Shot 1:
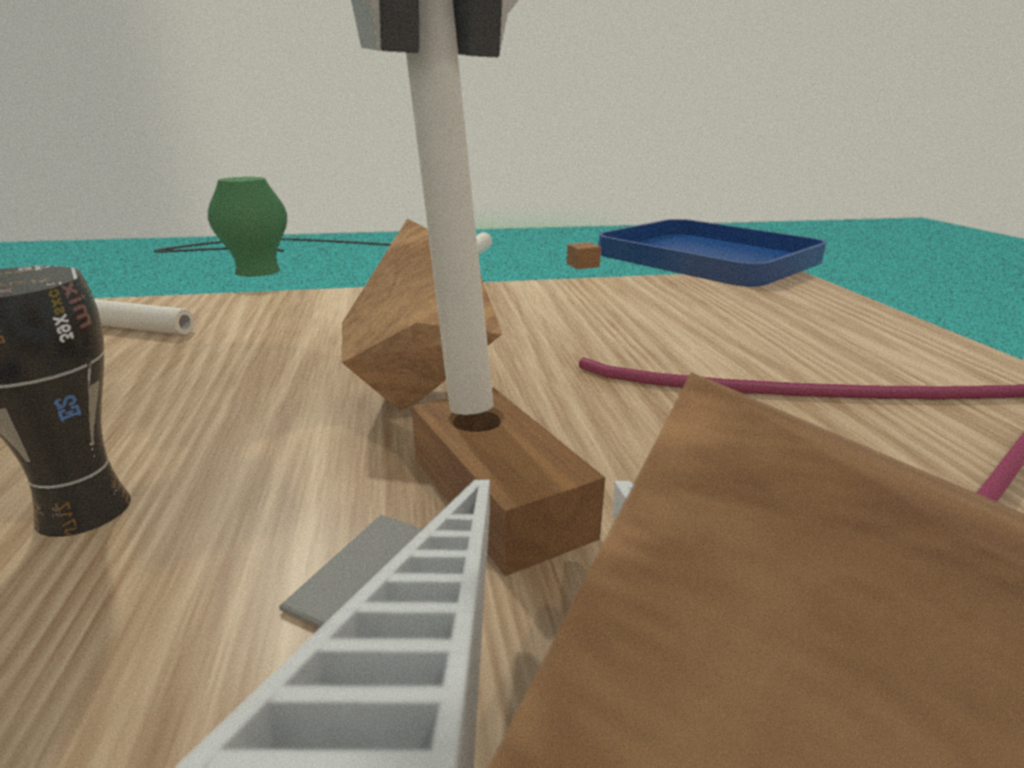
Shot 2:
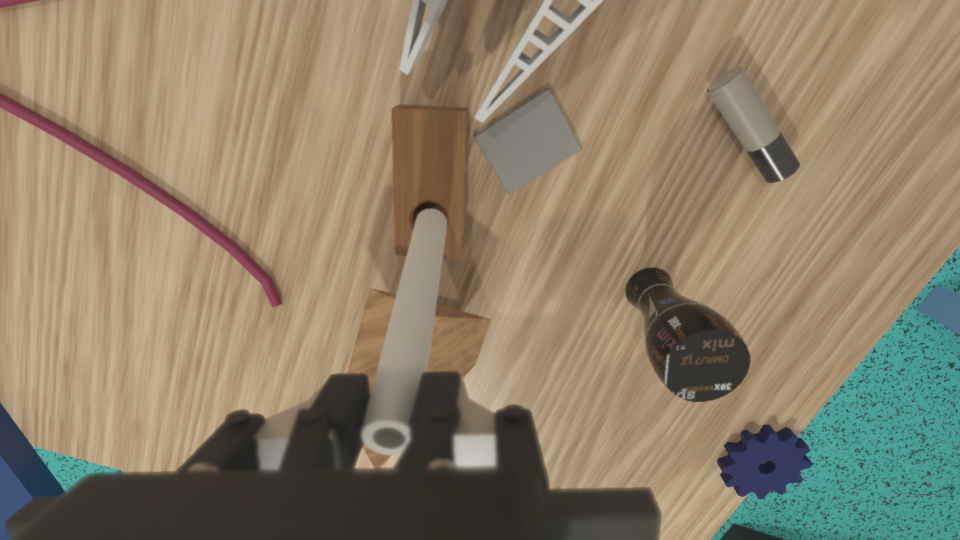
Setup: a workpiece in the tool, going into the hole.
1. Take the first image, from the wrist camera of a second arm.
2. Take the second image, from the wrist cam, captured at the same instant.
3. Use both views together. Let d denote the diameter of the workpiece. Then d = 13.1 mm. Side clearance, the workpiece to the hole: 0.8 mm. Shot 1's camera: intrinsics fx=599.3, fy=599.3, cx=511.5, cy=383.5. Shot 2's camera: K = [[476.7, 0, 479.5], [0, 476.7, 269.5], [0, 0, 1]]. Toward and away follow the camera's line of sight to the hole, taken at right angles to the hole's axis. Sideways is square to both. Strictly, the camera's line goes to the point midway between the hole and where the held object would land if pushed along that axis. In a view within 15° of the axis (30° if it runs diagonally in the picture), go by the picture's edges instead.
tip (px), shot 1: [471, 406]
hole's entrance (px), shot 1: [476, 418]
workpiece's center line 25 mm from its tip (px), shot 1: [462, 324]
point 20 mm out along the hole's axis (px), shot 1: [475, 357]
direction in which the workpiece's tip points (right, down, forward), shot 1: [0.09, 0.95, 0.29]
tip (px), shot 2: [431, 222]
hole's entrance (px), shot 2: [429, 219]
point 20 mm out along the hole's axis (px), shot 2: [423, 234]
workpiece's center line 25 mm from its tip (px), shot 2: [425, 253]
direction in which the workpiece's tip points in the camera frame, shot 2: [0.01, -0.54, 0.84]
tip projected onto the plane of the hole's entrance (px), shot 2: [432, 219]
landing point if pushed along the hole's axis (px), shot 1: [472, 419]

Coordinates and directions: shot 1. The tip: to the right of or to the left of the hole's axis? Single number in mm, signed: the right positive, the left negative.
-1.4

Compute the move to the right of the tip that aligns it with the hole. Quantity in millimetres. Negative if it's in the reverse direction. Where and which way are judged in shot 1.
1.4

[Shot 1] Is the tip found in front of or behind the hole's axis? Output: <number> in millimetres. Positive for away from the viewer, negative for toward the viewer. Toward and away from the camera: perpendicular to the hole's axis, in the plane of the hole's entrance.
-0.6

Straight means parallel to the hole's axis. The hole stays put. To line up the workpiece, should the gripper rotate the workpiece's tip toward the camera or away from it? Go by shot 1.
Rotate the tip 9° away from the camera.

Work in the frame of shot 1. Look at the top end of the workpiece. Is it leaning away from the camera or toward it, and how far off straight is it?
Away from the camera, 9 degrees

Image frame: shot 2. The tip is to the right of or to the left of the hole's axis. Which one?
right

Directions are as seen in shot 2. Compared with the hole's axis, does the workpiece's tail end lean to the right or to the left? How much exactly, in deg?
4° right

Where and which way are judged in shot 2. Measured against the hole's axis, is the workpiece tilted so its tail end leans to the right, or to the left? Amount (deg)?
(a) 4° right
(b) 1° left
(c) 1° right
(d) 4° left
a
